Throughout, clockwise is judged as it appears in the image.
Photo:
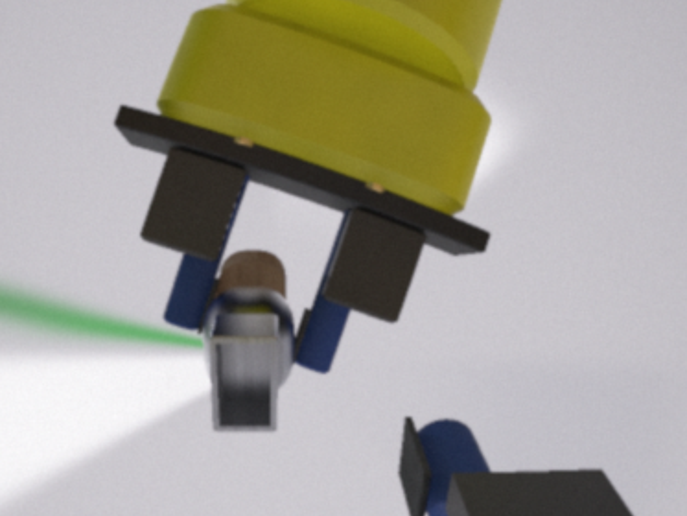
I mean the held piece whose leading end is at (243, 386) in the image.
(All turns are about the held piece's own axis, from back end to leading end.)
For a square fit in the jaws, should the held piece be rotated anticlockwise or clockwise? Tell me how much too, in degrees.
Clockwise, 19°
